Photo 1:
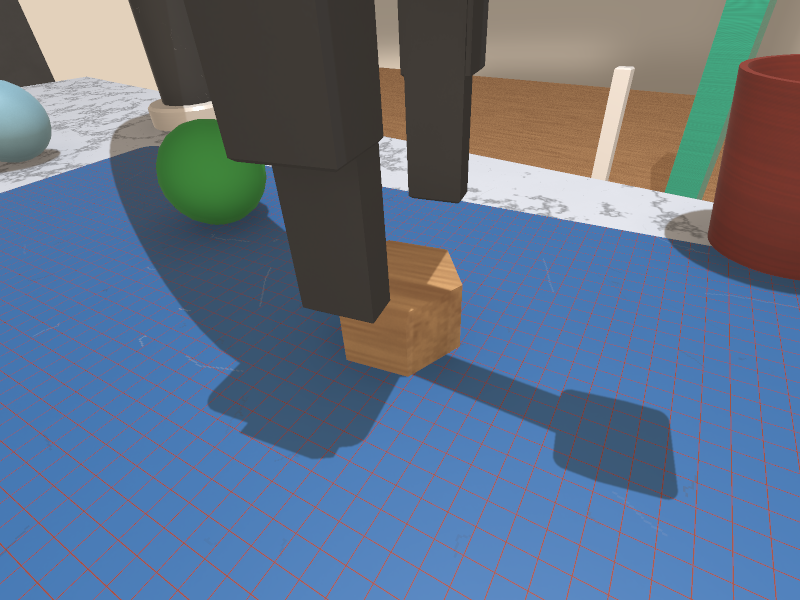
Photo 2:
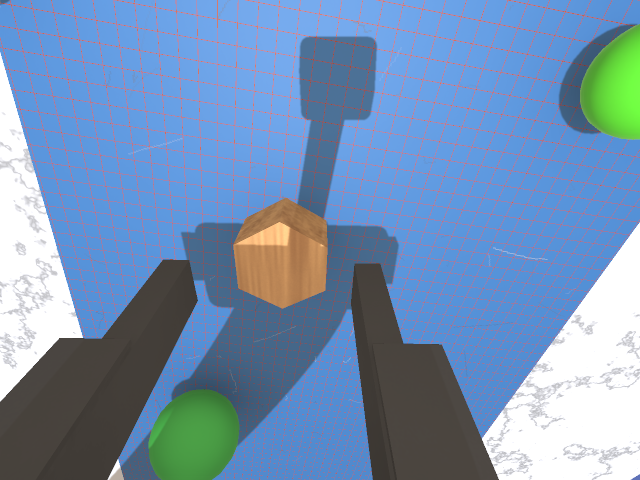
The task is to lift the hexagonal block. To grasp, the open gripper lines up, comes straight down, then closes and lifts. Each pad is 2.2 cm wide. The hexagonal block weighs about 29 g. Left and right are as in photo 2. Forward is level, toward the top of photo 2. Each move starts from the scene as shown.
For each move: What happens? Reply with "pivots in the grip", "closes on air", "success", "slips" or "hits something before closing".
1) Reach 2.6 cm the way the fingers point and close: success
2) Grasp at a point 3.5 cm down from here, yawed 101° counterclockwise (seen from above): success
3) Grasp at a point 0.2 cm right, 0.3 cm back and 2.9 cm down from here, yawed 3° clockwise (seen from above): success
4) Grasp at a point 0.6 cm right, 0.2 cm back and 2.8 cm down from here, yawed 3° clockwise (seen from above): success
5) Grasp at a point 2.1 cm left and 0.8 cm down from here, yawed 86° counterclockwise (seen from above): closes on air
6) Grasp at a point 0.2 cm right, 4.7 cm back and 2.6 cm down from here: closes on air
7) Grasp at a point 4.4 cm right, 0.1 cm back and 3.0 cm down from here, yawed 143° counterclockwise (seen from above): hits something before closing
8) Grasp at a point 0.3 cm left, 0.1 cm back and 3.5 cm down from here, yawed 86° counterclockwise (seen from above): success
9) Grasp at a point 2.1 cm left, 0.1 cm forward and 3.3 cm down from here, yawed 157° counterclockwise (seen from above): hits something before closing
